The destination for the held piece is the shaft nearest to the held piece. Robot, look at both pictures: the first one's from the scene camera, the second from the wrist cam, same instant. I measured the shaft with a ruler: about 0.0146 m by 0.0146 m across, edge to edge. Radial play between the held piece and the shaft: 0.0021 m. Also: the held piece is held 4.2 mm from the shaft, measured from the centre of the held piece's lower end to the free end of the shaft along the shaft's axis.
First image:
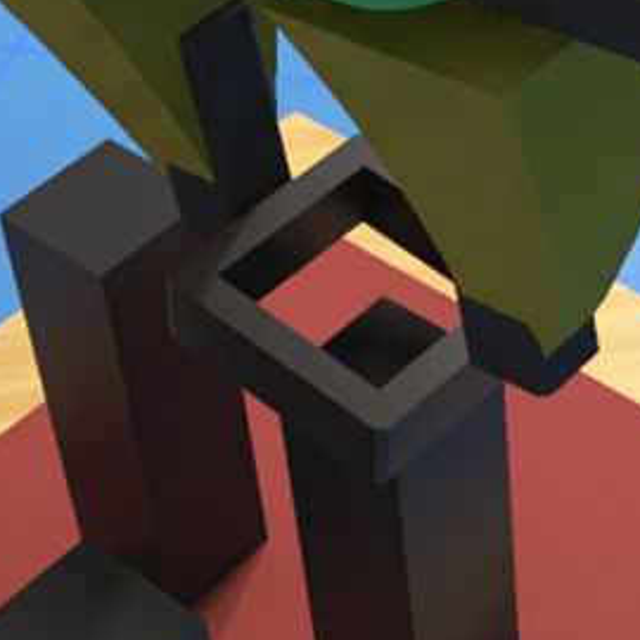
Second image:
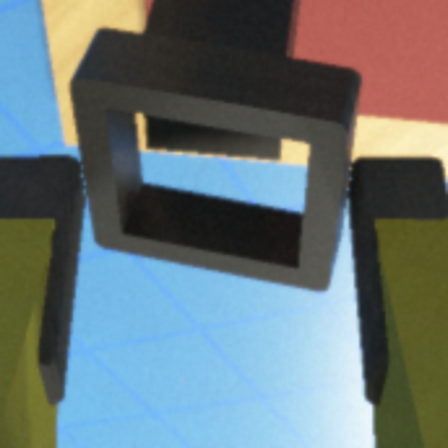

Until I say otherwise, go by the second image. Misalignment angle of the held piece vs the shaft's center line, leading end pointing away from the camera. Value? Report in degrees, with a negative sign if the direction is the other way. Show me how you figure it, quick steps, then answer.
If it were straight, the held piece would be seen about 46° from end-on
It's seen about 48° from end-on
Its back end leans 48 - 46 = 2° away from the camera, so its leading end points toward the camera
=> -2
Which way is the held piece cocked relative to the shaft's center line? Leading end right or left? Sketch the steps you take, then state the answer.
Leading end at [226, 138]
10 mm back along its center line: [200, 212]
If it were straight, that would be at [213, 213]
The difference has a component of 13.2 px left
At about 10.65 px/mm, that's 13.2 / 10.65 = 1.2 mm
Its back end leans asin(1.2 / 10) = 7° that way, so its leading end points right
=> right
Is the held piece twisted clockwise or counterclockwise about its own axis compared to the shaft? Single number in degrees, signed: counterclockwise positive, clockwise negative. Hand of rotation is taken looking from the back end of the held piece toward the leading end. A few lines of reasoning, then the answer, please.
Across its leading end, its midline runs from [106, 116] to [352, 161]
Matched to the shaft, that would run from [106, 116] to [352, 161]
So it's rolled about 0°
=> 0
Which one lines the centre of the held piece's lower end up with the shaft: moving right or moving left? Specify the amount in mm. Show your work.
Leading end at [226, 138], shaft at [212, 107]
Gap along the axis ≈ 4.2 mm
Pushed straight on, it lands at [231, 109]
Its miss has a component of 19.7 px right
Scale that way ≈ 9.75 px/mm
Offset = 19.7 / 9.75 = 2.0 mm
=> 2.0 mm left
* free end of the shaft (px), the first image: [389, 373]
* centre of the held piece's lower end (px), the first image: [369, 329]
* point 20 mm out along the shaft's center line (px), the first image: [371, 206]
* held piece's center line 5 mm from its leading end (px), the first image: [370, 291]
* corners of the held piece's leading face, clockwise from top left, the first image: [164, 333], [360, 186], [569, 325], [379, 490]
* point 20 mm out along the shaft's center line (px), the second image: [182, 259]
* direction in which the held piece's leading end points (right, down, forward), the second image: [0.23, -0.78, 0.58]
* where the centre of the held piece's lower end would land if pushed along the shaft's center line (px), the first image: [372, 362]
